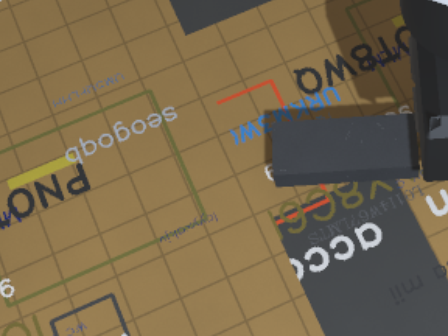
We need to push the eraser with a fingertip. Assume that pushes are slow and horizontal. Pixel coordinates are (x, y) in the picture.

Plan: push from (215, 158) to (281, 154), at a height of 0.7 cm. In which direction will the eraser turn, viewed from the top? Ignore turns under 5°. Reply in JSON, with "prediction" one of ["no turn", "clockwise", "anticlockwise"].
{"prediction": "no turn"}
